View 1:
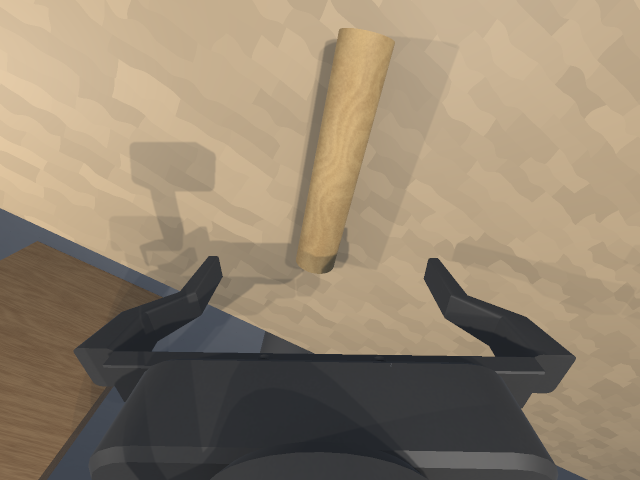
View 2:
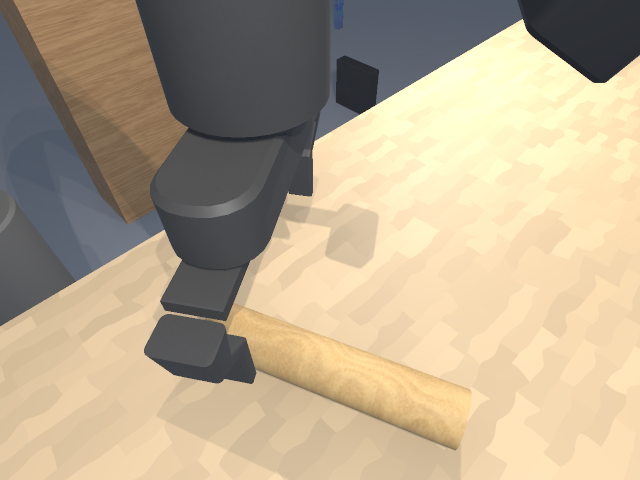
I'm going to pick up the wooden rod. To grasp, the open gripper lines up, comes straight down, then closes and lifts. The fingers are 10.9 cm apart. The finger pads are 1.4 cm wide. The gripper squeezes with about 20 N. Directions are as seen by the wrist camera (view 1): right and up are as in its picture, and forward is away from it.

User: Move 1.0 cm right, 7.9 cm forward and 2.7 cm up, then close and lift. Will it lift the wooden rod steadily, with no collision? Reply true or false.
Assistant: true
